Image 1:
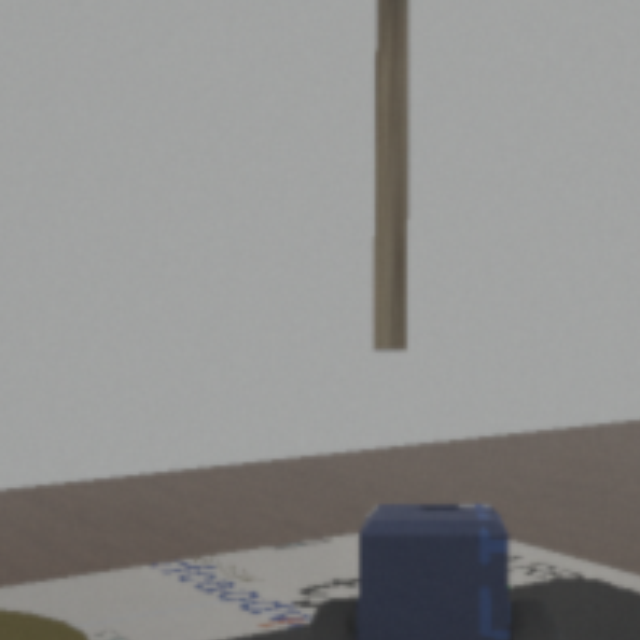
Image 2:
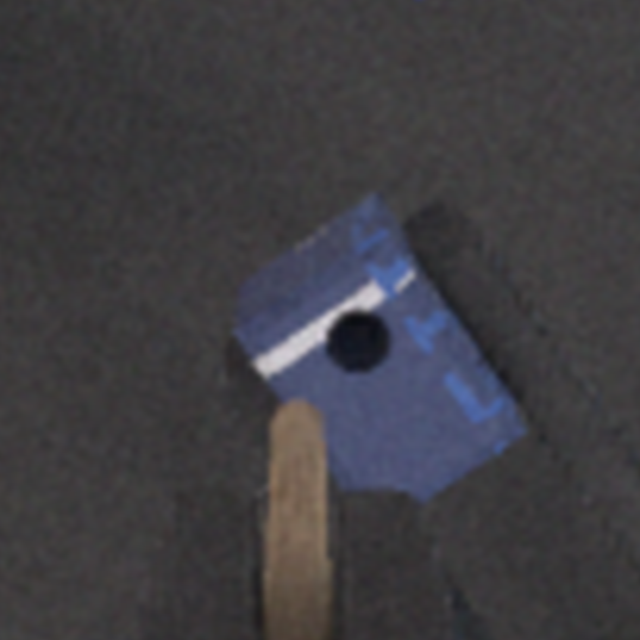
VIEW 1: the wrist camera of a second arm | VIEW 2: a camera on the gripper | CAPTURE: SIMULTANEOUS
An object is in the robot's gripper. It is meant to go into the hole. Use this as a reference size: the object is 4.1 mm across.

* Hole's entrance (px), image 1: (440, 508)
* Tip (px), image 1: (390, 350)
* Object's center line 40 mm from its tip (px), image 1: (392, 27)
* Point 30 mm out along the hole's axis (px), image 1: (440, 258)
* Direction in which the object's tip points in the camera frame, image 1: [0.00, 1.00, -0.09]
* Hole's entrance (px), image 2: (358, 340)
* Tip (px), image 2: (298, 425)
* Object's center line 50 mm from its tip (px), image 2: (296, 609)
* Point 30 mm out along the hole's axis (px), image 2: (365, 417)
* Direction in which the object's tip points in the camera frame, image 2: [0.01, -0.03, 1.00]
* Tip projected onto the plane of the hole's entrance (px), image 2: (299, 376)
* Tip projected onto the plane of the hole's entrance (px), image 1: (389, 507)
